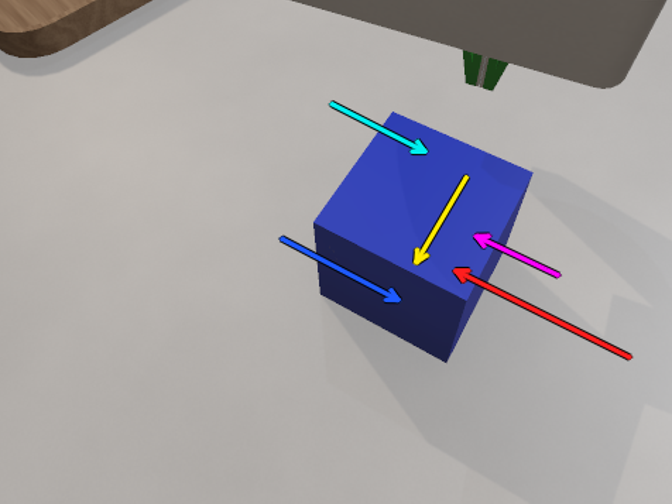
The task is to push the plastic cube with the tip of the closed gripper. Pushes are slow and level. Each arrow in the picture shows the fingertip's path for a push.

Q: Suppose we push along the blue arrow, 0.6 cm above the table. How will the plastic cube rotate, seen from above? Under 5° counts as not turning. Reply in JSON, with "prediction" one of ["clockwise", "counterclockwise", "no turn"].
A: {"prediction": "counterclockwise"}

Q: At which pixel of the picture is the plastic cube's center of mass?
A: [419, 237]

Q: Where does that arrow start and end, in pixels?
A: From [282, 238] to [398, 300]
